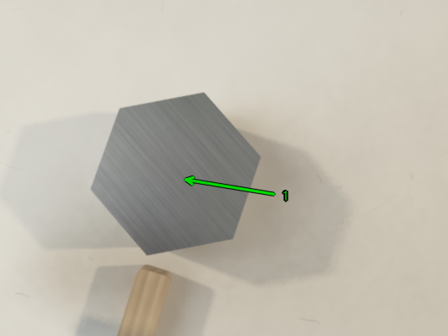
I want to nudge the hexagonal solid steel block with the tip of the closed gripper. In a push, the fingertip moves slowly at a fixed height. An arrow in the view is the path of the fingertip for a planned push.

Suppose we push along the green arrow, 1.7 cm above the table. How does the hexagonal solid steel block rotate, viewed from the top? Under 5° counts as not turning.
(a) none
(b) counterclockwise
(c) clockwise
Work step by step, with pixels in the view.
The push goes from [273, 194] to [186, 179].
In the view, it goes mostly left.
The center of mass is at [176, 177].
The push's line passes through the center of mass.
Pushing left, through the center of mass, slides it with almost no turn.
Answer: a
